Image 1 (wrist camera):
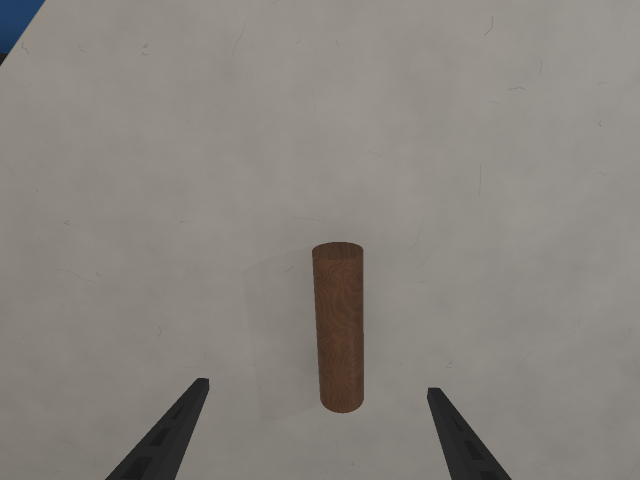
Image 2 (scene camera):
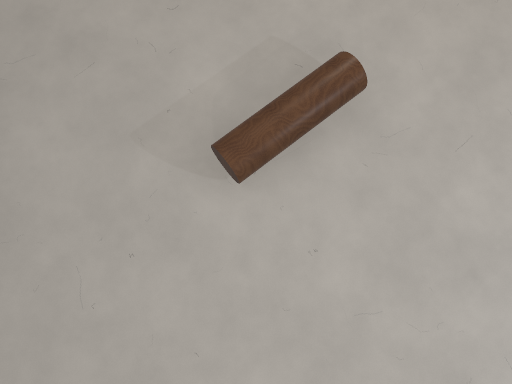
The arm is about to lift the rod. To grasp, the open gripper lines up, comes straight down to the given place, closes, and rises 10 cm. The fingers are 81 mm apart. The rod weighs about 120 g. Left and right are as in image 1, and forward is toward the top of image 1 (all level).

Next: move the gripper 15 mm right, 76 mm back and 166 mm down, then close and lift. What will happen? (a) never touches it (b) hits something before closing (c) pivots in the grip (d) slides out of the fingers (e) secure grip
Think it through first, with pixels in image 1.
Open fingertips: (294, 320) and (385, 324)
Their height above the table: 13 mm
Way in: clear.
The fingers overlap it by 29 mm from their tips.
Width at the pads: 41 mm
Once gripped, the pads press on it about 5° from head-on.
Weight: about 120 g
Center of mass: (339, 328), 2 mm horizontally from the middle of where it's gripped
The pads can hold that.
Answer: e

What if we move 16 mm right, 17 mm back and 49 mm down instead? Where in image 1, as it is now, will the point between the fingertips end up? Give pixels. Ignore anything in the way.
(351, 347)

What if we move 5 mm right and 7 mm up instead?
(331, 403)
